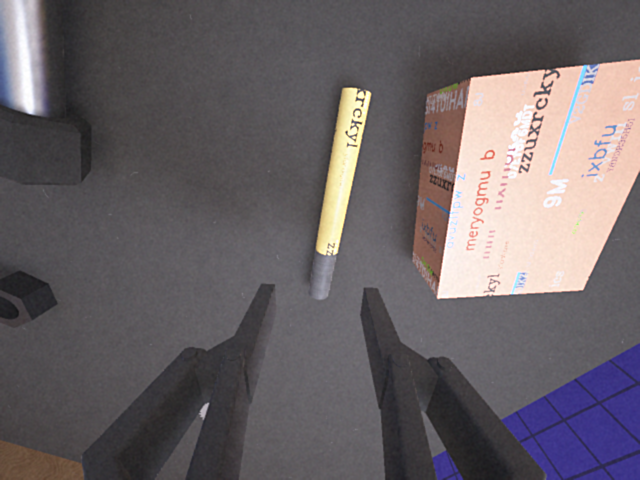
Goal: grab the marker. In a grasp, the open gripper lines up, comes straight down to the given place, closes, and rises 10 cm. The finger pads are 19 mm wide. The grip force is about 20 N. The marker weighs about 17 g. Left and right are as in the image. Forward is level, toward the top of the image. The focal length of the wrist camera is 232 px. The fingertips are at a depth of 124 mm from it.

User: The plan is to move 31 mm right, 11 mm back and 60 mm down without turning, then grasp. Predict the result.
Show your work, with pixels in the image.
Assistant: Open fingertips: (330, 261) and (388, 263)
Their height above the table: 1 mm
Way in: a finger hits the marker at (321, 281).
Answer: A finger hits the marker on the way in.
